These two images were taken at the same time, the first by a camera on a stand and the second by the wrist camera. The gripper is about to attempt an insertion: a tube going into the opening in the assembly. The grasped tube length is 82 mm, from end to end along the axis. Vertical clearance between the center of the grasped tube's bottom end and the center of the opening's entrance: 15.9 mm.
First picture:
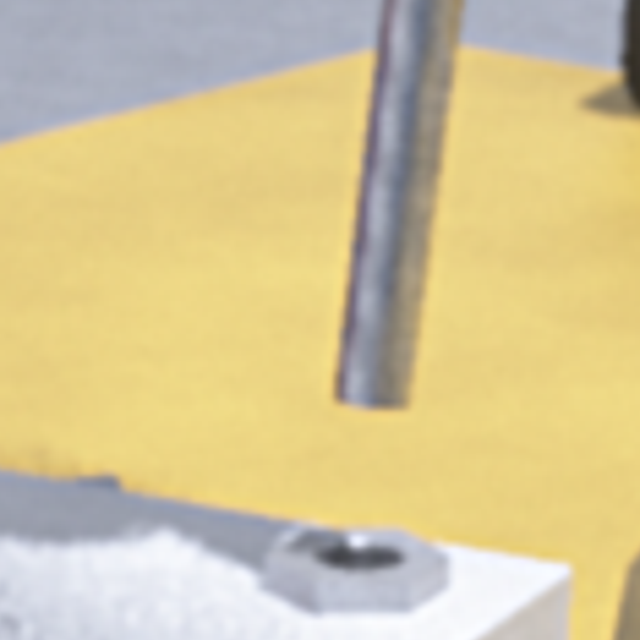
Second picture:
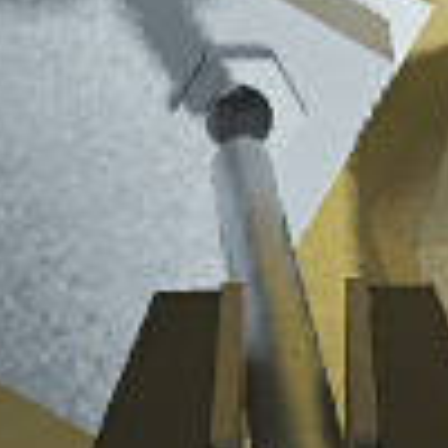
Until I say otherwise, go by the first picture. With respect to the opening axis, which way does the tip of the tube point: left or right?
Left
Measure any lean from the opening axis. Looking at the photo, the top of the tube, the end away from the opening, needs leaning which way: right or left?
left
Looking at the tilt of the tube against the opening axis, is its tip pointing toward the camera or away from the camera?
Toward
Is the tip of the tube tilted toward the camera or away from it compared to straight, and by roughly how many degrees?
Toward the camera, 7.4°
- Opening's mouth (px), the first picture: (359, 554)
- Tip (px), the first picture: (371, 402)
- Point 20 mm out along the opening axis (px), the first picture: (364, 366)
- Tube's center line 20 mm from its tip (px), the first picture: (397, 204)
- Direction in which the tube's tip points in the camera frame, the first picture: [-0.08, 0.95, 0.32]
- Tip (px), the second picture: (241, 168)
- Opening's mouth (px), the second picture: (238, 118)
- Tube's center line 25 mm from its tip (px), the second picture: (257, 248)
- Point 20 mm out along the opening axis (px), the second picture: (233, 191)
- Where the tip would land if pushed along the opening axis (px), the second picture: (244, 112)
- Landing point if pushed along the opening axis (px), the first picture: (367, 551)
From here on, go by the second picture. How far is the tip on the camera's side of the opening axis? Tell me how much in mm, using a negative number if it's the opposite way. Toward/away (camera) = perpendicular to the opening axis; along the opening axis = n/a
0.9
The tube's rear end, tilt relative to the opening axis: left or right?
Right
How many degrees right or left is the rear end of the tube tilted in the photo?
5.6° right.
